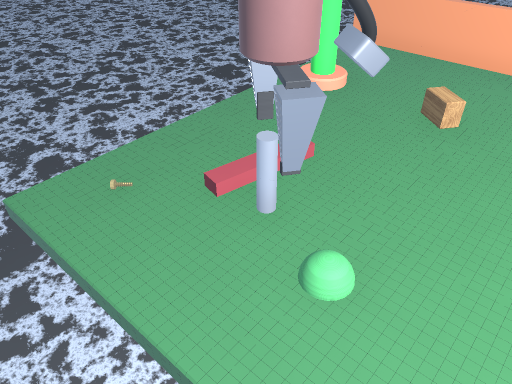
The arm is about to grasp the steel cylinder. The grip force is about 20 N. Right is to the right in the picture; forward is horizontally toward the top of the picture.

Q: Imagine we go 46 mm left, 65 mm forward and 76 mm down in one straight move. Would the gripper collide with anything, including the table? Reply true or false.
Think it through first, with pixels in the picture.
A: Path of the gripper's tip: [276, 142] to [235, 169]
Height above the table: 83 mm to 7 mm
After 62 mm, a finger hits the steel cylinder at [267, 184].
Answer: true
